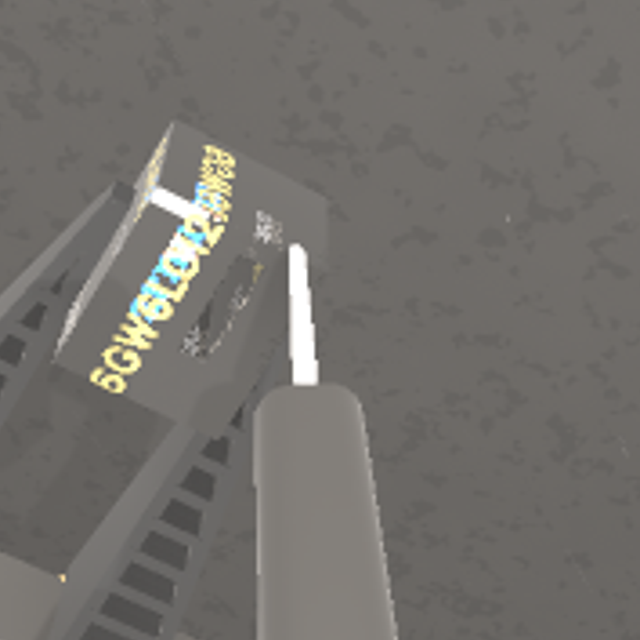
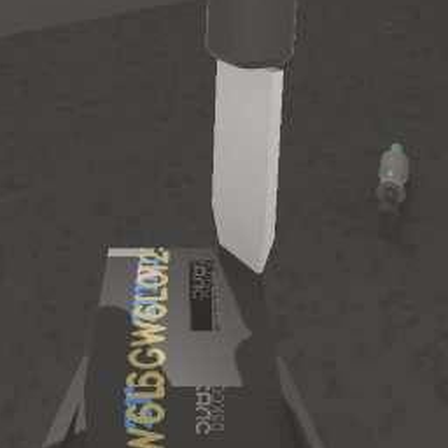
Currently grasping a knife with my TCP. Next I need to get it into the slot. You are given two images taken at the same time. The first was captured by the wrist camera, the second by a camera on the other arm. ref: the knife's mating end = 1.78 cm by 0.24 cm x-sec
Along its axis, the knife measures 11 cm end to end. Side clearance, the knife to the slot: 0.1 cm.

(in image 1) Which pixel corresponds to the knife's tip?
[296, 282]
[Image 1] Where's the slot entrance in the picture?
[221, 309]
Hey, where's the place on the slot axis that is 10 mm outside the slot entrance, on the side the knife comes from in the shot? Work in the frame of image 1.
[217, 344]
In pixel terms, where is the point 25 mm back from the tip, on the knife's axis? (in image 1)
[303, 364]
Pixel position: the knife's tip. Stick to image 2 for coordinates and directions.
[239, 256]
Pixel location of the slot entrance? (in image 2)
[202, 293]
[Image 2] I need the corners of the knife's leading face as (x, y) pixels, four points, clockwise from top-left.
[219, 243], [223, 241], [262, 271], [257, 273]
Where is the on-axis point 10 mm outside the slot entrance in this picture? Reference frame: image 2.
[203, 245]
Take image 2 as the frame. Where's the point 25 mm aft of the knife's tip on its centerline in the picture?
[245, 139]
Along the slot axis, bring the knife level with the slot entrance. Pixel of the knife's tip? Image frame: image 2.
[239, 258]
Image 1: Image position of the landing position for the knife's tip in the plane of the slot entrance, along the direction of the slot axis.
[296, 280]
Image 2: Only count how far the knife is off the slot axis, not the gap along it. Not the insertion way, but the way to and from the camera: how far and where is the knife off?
11 mm too far from the camera
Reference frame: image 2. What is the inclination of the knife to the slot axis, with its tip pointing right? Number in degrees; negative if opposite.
-1
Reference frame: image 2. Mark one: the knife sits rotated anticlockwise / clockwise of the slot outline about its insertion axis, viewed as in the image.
anticlockwise
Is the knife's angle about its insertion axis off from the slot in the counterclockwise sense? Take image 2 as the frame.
Yes.
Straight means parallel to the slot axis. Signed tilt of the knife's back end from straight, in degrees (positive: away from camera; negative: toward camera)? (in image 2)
+4°
